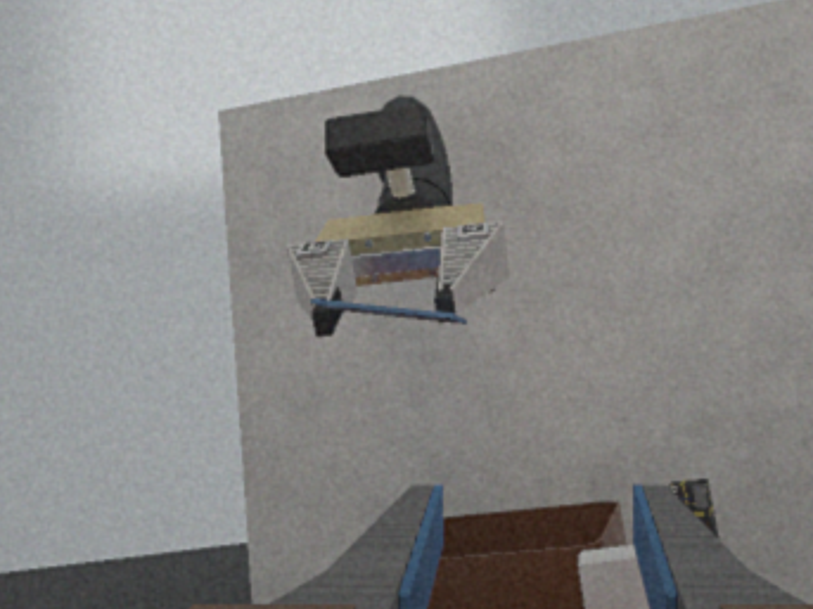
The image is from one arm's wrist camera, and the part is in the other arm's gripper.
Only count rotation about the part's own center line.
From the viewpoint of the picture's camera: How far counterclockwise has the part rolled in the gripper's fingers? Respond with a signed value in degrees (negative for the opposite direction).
-12

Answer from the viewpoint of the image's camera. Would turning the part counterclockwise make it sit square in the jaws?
Yes

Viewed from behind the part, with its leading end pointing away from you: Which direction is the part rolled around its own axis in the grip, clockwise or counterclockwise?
Counterclockwise
